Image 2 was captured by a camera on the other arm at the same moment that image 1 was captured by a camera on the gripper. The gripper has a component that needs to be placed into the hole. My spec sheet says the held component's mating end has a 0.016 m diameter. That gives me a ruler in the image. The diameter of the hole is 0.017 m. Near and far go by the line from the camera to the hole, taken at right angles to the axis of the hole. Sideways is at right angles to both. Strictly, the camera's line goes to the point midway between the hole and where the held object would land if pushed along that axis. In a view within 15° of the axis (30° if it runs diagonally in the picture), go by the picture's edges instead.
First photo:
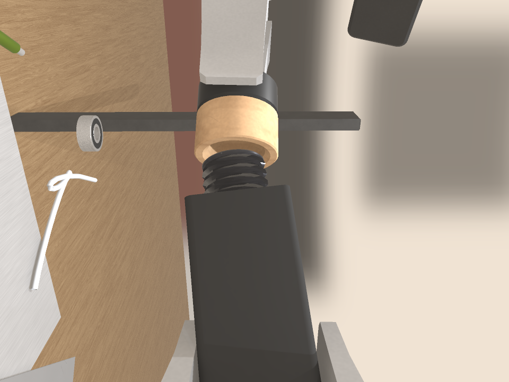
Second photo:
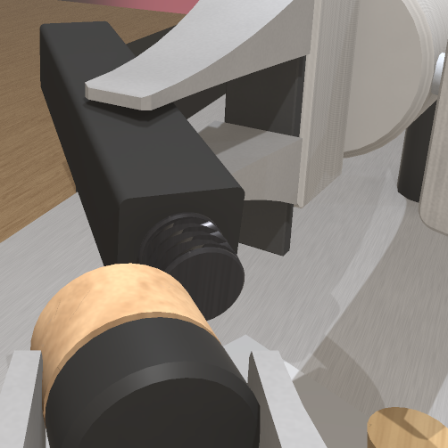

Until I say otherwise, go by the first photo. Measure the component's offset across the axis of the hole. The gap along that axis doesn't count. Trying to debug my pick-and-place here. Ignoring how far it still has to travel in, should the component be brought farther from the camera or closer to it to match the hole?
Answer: Farther
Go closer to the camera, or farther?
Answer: Farther.
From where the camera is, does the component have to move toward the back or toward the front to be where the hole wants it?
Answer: back
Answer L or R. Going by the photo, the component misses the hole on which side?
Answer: L
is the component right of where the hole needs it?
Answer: no
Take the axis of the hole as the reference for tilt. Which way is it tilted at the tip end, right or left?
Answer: left
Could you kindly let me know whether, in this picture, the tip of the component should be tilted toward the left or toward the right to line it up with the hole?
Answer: The tip should be tilted toward the right.
